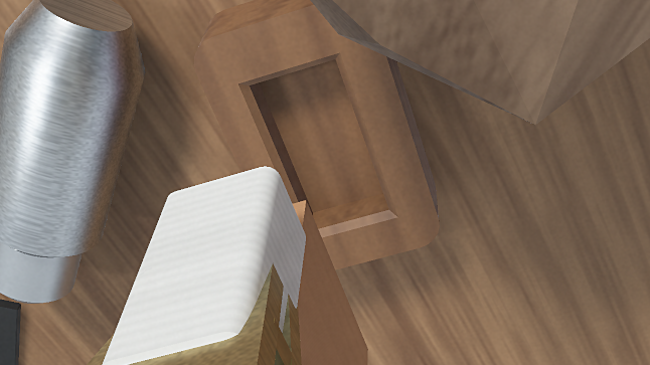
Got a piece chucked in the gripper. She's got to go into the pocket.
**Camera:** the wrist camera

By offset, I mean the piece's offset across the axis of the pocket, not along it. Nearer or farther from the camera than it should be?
nearer
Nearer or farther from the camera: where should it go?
farther
